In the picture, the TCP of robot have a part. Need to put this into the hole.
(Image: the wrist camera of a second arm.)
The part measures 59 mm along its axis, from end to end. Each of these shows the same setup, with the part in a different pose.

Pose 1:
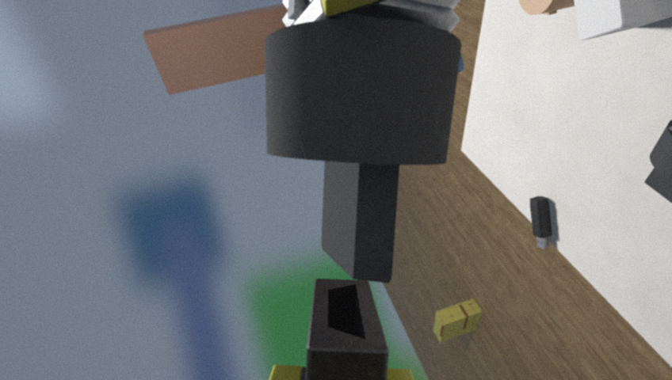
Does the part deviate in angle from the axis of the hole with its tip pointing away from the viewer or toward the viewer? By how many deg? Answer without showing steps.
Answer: 2° away
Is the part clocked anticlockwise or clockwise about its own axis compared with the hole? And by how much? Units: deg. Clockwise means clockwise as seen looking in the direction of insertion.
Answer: 19° anticlockwise
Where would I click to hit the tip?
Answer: (348, 261)
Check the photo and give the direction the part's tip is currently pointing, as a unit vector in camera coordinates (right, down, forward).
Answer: [-0.05, 0.99, 0.14]
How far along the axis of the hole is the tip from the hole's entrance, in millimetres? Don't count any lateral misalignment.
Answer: 11.3 mm

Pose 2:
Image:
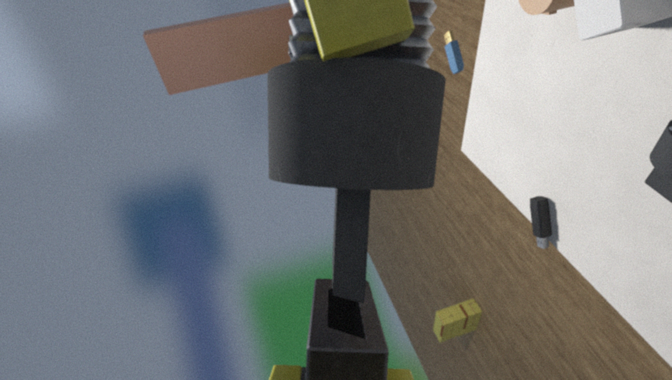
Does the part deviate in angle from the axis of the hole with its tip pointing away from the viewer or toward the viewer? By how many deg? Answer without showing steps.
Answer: 0°
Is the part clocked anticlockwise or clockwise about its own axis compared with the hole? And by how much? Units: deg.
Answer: 0°
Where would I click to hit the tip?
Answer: (345, 279)
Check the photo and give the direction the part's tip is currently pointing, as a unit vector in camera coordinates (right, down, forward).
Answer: [-0.04, 0.99, 0.10]
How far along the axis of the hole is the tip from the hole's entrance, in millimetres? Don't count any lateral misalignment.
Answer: 6.2 mm

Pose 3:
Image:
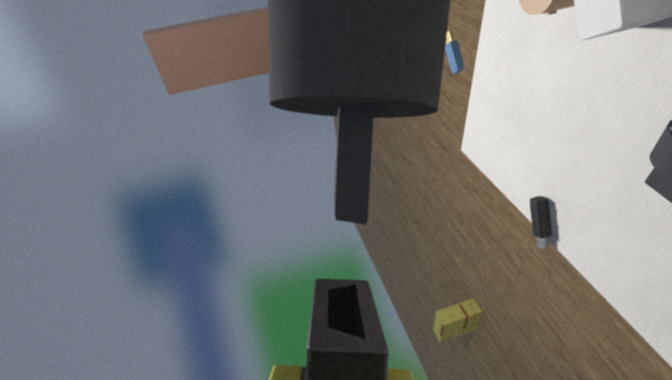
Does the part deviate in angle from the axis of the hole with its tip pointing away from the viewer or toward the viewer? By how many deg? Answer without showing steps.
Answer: 0°
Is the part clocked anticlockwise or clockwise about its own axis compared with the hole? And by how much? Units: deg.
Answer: 0°
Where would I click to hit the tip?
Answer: (347, 212)
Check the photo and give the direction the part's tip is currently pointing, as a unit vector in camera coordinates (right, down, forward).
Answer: [-0.04, 0.99, 0.11]
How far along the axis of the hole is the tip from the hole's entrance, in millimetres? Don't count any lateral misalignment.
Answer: 21.2 mm

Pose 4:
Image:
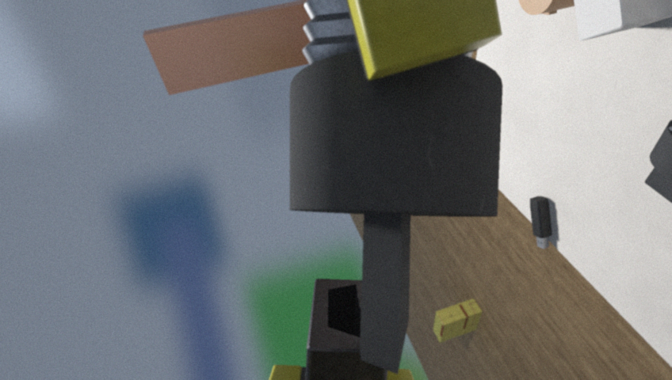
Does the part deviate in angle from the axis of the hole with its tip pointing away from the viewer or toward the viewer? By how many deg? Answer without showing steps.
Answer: 10° toward
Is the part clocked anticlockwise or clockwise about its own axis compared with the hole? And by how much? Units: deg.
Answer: 15° clockwise
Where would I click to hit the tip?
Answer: (387, 342)
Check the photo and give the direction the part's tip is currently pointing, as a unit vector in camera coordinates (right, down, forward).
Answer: [-0.03, 1.00, -0.08]
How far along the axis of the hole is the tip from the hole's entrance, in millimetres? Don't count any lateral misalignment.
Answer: 2.2 mm

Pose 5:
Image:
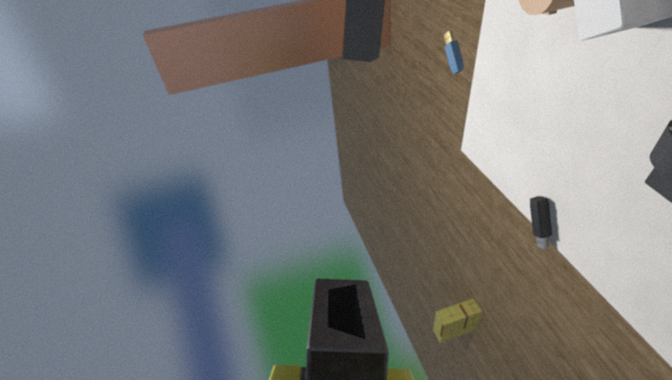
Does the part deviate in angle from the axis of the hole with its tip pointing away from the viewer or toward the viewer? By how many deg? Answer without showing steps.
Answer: 16° away
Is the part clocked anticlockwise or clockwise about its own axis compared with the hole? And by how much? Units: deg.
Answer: 10° clockwise
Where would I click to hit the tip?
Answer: (362, 58)
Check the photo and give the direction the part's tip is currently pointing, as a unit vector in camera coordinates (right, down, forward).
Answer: [-0.07, 0.93, 0.37]
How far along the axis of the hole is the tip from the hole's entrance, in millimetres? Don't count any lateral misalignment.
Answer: 54.8 mm

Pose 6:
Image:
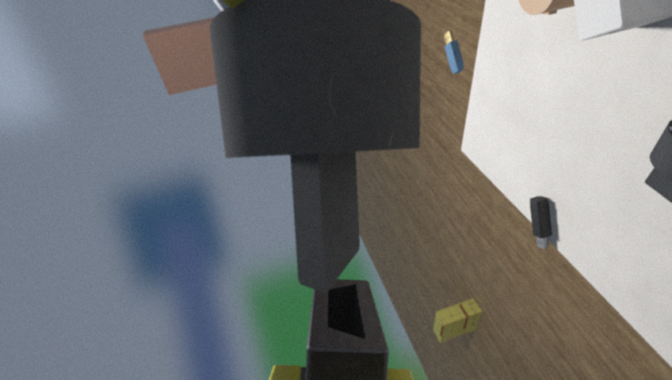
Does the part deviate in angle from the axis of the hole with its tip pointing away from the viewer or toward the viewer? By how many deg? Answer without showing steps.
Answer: 0°
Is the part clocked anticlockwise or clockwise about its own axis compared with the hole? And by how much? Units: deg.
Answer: 16° clockwise
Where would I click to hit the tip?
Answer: (330, 267)
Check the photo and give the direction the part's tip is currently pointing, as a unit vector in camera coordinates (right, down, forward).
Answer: [0.05, 0.99, 0.10]
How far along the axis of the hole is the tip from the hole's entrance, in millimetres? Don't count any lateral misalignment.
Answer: 12.0 mm

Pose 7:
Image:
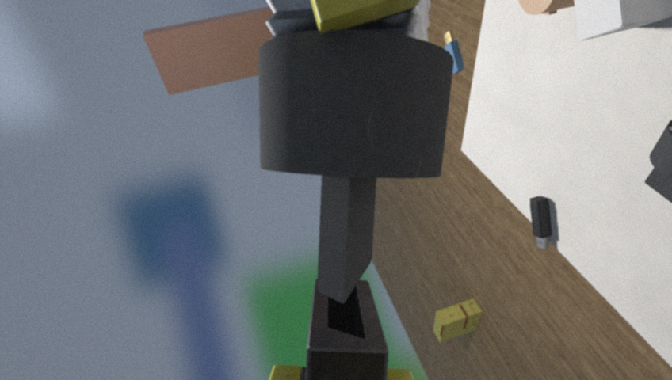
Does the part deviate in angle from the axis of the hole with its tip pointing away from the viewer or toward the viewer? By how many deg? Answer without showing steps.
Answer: 0°
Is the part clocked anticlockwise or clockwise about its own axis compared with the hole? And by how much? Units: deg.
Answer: 17° clockwise
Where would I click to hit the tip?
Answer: (345, 278)
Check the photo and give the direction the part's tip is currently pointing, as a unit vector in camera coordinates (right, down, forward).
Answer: [-0.04, 0.99, 0.10]
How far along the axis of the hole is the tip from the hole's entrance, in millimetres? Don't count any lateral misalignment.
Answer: 8.6 mm
